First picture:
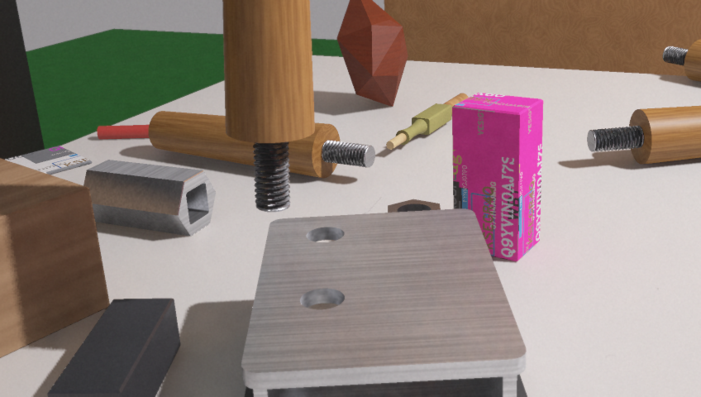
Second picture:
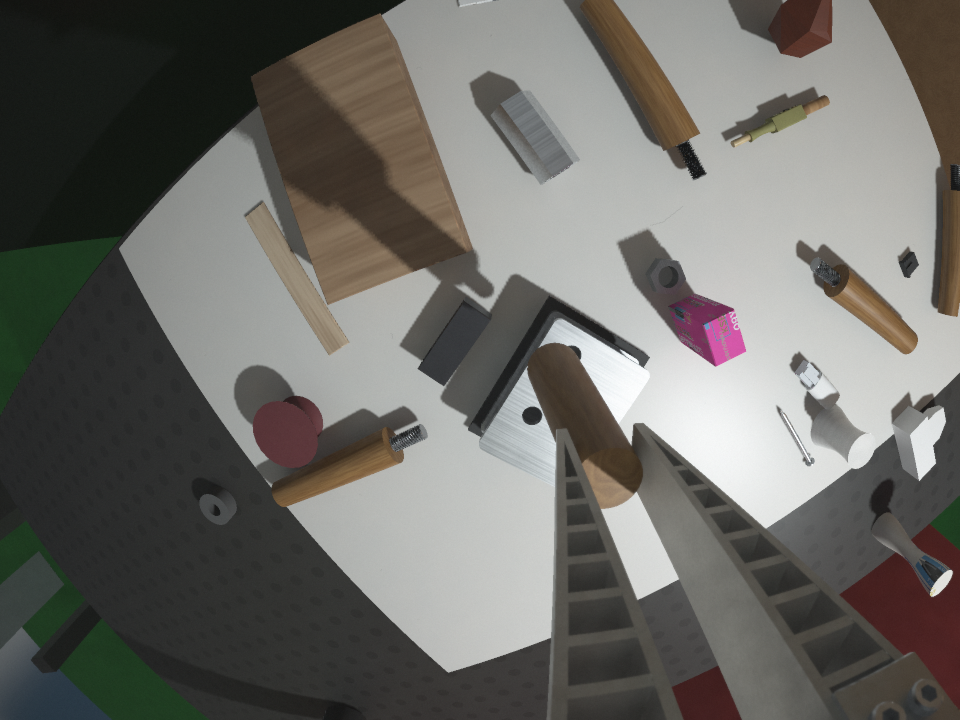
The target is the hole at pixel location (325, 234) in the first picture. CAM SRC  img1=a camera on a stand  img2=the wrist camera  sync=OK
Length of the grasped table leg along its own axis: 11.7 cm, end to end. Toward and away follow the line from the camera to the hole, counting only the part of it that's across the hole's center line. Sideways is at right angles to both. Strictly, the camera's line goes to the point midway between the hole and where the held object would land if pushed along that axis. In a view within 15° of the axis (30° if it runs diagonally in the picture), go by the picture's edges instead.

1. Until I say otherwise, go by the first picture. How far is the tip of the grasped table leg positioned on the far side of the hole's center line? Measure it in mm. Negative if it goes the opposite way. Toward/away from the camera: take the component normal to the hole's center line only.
-3.0

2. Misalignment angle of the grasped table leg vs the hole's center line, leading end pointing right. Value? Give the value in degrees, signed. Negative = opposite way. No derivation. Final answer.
-3

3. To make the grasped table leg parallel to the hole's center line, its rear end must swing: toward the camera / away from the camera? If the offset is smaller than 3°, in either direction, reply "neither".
neither

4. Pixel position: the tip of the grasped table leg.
(272, 206)

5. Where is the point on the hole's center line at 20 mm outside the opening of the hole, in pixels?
(320, 169)

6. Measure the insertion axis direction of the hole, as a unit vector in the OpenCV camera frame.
[0.06, 0.93, 0.36]

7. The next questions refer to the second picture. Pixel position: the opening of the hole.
(571, 355)

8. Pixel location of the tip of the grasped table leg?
(546, 354)

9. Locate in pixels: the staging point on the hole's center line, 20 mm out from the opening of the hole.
(576, 366)

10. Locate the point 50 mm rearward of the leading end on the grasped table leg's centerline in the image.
(564, 390)

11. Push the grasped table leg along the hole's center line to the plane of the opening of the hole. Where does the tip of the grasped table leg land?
(544, 349)

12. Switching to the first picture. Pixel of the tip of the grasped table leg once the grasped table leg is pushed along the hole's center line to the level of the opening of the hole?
(276, 243)

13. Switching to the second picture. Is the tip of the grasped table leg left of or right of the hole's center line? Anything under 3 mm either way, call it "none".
left

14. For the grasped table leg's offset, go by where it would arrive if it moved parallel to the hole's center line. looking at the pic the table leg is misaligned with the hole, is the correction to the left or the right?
to the right
